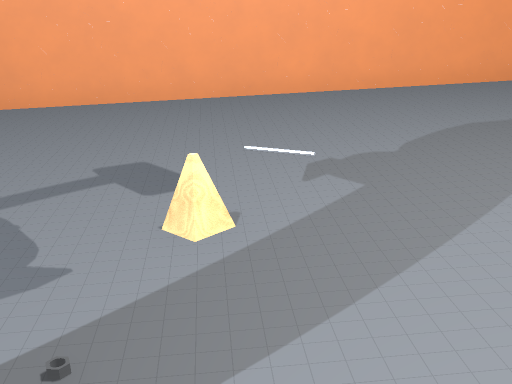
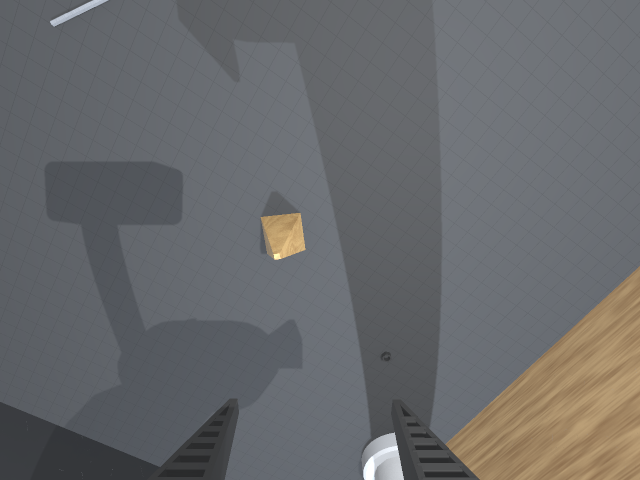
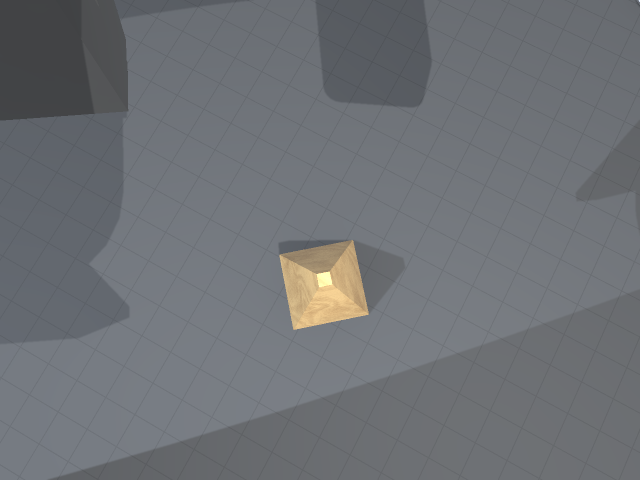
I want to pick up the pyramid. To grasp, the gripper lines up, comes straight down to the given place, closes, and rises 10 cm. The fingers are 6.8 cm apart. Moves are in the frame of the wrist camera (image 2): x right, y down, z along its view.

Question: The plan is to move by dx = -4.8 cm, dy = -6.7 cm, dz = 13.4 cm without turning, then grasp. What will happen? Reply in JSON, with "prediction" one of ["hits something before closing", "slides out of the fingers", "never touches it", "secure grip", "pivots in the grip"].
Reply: {"prediction": "secure grip"}
